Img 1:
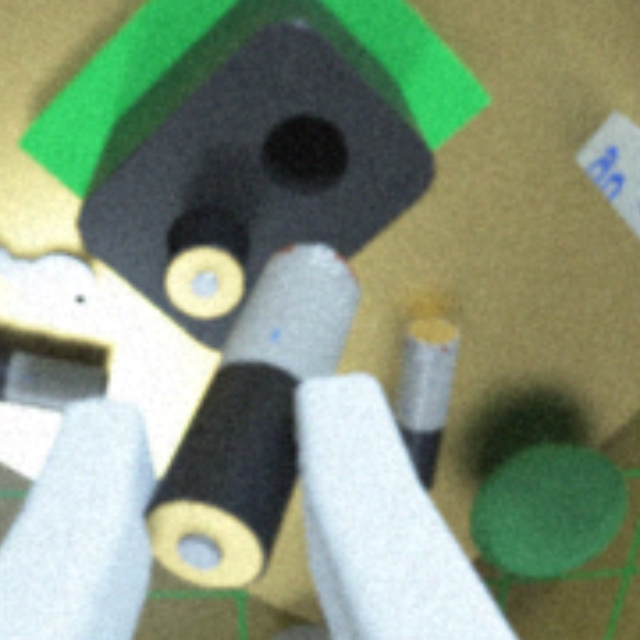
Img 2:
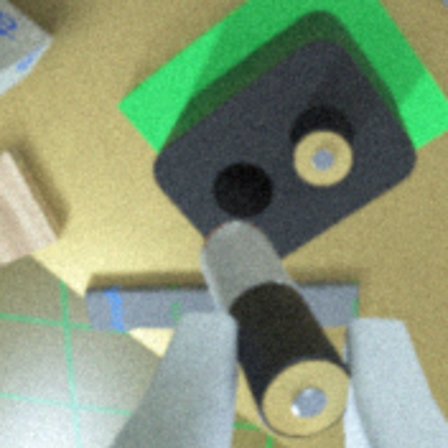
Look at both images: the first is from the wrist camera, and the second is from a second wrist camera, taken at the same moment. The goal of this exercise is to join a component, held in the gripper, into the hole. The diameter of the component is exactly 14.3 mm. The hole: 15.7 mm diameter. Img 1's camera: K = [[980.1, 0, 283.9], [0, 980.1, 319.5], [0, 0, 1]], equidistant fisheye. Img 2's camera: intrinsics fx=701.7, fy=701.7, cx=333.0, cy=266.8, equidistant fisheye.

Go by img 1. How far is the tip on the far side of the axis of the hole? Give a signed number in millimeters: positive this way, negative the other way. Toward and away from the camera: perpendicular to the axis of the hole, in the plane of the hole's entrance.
4
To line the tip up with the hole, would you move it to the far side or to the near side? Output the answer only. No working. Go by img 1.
Near side
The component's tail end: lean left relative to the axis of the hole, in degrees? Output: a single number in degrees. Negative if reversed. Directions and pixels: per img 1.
17
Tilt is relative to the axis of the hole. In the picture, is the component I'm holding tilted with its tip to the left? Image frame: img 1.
No
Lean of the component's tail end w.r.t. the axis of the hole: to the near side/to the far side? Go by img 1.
Far side
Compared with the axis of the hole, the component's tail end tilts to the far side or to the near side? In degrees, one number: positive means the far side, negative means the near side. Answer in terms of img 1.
4
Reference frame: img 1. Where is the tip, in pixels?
(311, 286)
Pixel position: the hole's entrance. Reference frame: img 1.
(305, 156)
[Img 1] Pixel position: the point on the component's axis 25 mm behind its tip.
(265, 397)
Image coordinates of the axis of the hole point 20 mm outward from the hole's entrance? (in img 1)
(311, 199)
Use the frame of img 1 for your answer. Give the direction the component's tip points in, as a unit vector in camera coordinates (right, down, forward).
[0.25, -0.57, 0.78]
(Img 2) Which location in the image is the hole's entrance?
(243, 190)
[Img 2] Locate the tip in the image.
(234, 254)
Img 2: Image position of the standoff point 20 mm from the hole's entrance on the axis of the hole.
(235, 225)
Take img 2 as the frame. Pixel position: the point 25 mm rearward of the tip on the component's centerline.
(264, 314)
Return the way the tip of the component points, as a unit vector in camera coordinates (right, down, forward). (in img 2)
[-0.32, -0.42, 0.85]
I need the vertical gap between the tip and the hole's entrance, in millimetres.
41 mm
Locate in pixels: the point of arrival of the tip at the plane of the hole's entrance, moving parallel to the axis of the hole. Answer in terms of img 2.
(249, 175)
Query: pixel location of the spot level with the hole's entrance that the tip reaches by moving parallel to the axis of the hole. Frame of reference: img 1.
(298, 179)
